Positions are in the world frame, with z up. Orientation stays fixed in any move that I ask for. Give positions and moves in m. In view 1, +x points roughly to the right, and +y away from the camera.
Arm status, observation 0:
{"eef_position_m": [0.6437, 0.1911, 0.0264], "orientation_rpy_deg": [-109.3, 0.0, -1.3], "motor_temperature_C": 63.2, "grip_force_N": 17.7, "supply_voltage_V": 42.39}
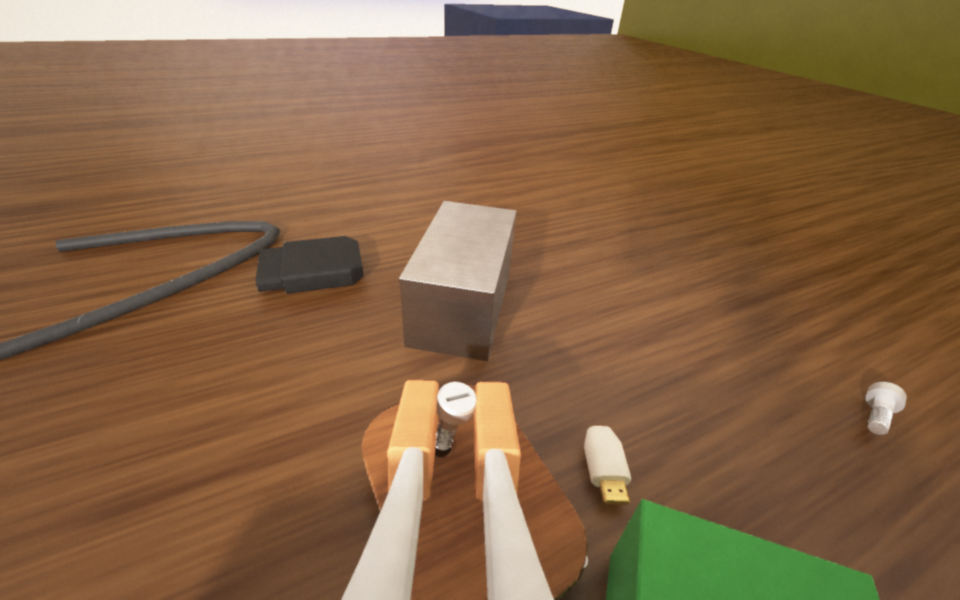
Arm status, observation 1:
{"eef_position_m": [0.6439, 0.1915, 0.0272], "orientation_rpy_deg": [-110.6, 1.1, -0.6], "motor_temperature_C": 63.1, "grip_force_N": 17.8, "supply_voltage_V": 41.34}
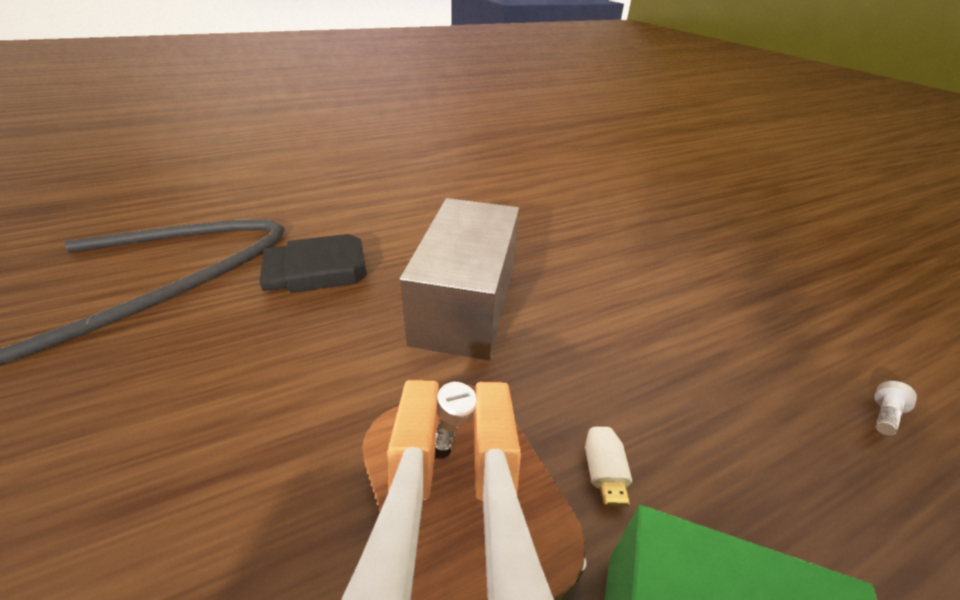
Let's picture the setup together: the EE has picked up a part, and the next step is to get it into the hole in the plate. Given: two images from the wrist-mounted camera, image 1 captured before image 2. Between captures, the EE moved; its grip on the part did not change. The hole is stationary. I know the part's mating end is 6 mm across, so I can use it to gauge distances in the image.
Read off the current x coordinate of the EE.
0.6439 m
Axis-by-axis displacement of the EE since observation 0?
[0.0002, 0.0004, 0.0008]
